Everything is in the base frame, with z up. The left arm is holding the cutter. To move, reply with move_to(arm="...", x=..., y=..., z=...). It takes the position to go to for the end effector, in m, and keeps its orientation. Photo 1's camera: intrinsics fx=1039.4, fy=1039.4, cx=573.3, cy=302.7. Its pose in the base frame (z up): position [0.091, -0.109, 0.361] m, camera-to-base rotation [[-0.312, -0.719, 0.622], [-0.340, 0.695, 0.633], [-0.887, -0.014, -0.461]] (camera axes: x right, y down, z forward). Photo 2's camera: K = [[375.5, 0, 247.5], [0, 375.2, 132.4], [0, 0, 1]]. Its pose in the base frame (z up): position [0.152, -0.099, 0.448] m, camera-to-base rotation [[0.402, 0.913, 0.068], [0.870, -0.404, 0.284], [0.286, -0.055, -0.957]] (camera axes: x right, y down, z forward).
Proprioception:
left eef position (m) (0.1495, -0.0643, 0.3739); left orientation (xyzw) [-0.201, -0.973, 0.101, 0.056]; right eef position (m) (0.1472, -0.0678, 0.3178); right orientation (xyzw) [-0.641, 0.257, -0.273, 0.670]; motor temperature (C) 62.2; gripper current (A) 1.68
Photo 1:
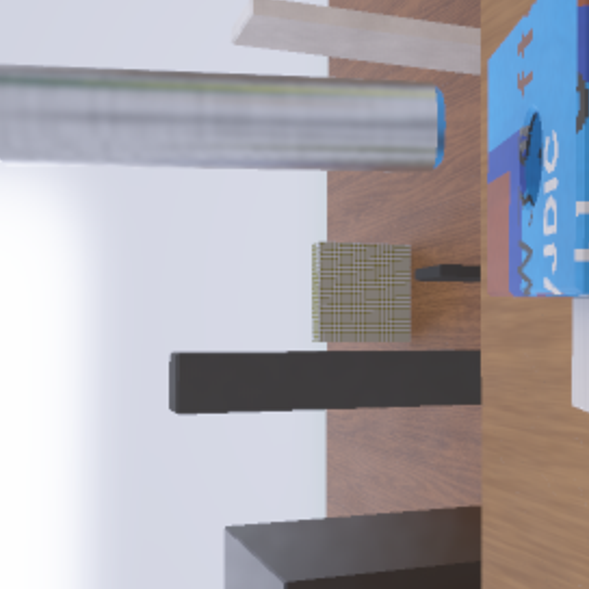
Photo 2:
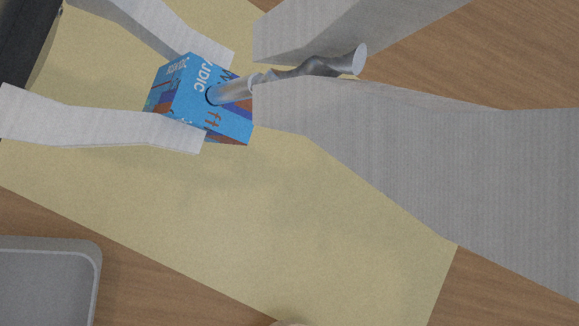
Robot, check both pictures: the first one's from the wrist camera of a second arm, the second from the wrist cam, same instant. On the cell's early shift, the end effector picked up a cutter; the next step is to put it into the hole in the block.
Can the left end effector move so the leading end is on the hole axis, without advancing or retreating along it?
move_to(arm="left", x=0.1501, y=-0.0616, z=0.3734)
